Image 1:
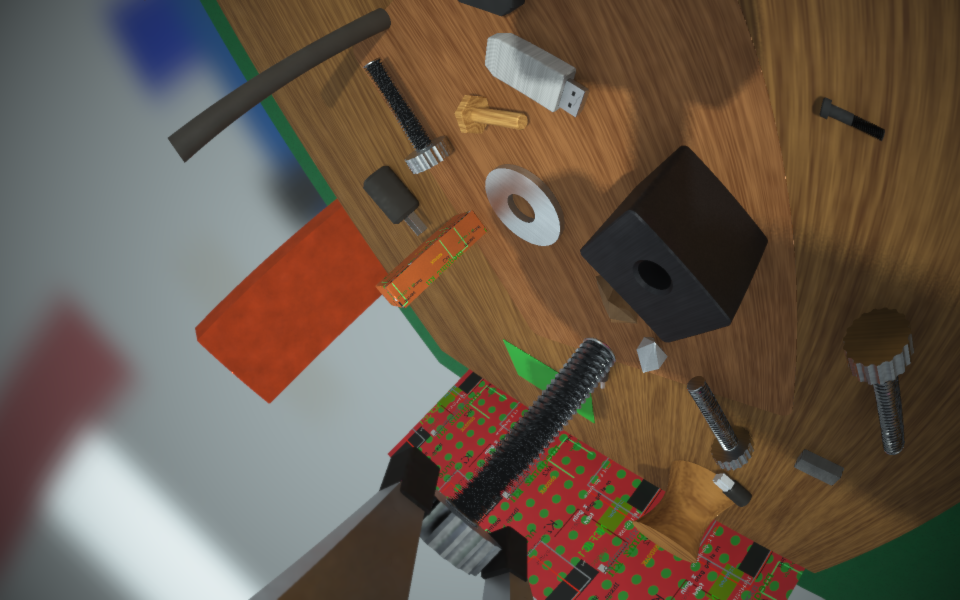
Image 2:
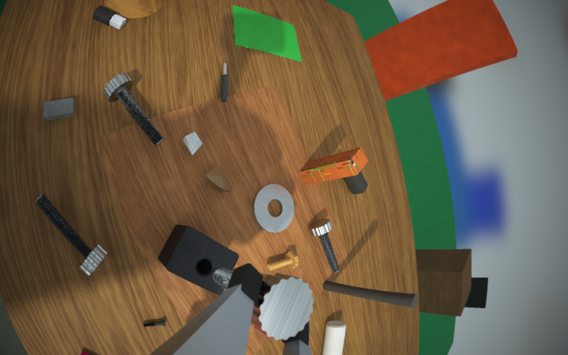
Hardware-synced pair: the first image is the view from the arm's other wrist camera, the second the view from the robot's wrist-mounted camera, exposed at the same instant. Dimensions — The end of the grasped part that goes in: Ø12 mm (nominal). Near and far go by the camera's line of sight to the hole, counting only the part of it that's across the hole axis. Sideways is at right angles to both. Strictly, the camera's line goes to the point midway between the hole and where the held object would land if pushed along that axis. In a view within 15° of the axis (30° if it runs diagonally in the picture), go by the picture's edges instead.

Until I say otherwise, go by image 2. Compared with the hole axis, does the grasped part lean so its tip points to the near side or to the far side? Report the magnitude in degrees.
0.1° to the far side
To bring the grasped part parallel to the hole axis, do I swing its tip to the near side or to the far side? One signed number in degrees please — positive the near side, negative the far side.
+0.1
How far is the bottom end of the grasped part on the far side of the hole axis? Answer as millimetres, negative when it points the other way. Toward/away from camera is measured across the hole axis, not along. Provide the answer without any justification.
-0.3
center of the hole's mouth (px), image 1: x=652, y=278
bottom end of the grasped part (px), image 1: x=600, y=350
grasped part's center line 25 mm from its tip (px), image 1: x=550, y=413
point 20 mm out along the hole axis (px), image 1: x=622, y=319
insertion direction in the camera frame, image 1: [0.67, -0.67, 0.32]
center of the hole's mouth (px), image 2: x=205, y=267
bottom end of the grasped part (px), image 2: x=221, y=276
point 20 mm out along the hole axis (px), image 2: x=214, y=272
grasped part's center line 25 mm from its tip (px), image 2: x=237, y=285
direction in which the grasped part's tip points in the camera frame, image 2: [-0.60, 0.14, 0.79]
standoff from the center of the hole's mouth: 32.8 mm
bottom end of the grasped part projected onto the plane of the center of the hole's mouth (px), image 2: x=204, y=267
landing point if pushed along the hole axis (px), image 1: x=652, y=278
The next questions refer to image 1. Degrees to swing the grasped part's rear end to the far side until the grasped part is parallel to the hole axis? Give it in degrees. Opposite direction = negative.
+0.3
